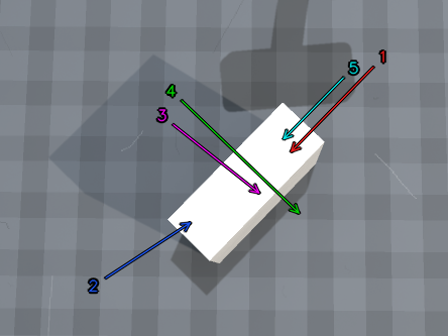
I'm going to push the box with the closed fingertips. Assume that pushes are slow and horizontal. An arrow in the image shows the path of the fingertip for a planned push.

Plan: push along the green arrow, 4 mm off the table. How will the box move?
It slides, and turns clockwise by about 55° (seen from above).
